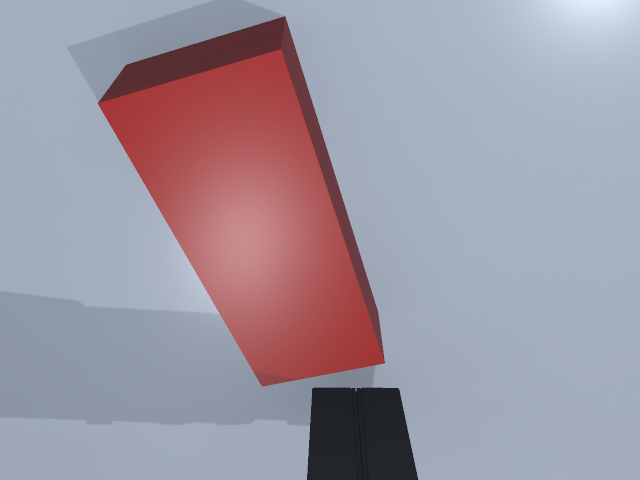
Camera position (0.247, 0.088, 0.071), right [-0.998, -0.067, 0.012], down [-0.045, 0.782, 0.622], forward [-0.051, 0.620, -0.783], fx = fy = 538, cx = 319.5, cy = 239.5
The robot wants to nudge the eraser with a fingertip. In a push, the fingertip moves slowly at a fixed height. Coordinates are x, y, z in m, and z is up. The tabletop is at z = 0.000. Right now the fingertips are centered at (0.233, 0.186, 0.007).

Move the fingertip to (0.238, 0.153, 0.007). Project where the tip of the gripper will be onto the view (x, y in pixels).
(343, 308)

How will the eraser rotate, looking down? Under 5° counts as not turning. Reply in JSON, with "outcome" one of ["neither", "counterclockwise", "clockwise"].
{"outcome": "counterclockwise"}
